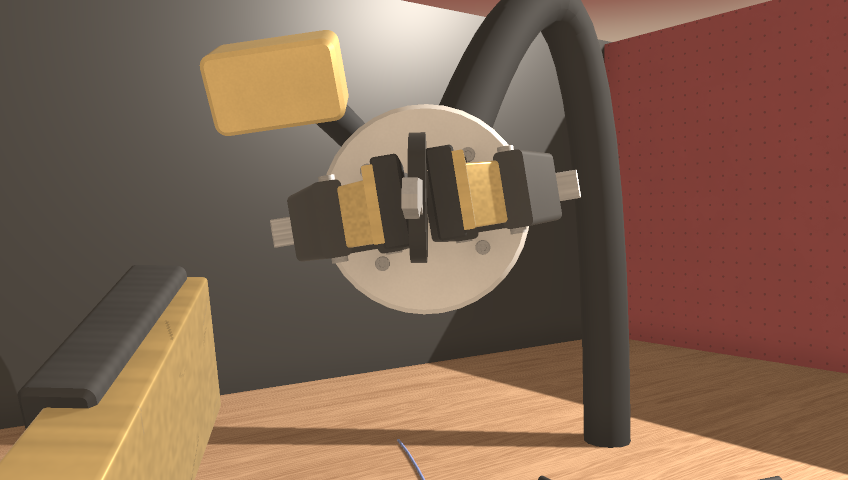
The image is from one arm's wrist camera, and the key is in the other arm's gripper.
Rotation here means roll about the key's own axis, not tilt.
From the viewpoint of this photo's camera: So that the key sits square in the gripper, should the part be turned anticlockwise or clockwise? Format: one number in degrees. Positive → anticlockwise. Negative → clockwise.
9

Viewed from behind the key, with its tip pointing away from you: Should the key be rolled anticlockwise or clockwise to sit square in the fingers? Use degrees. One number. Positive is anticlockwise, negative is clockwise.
-9

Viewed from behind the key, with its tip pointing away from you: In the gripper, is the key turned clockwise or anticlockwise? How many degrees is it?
anticlockwise, 9°
